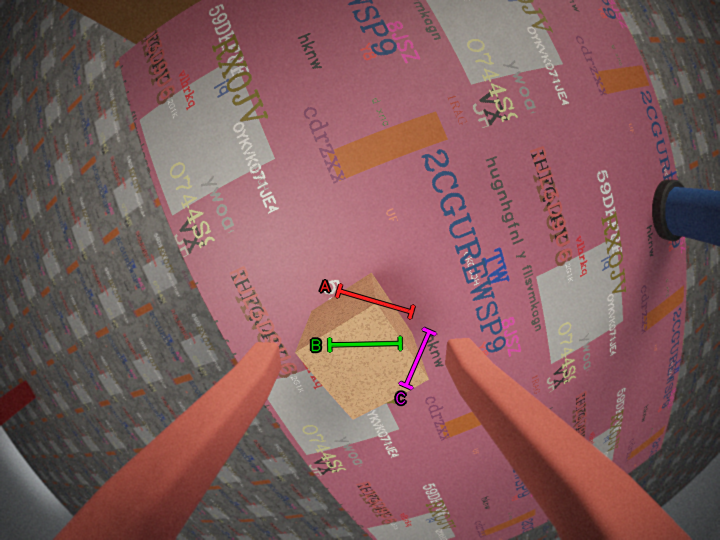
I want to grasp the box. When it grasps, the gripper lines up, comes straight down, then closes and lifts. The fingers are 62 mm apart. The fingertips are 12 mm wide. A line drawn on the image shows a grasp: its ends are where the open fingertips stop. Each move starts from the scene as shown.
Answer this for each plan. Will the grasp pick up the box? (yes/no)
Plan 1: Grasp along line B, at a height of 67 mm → no
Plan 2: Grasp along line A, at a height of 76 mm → no
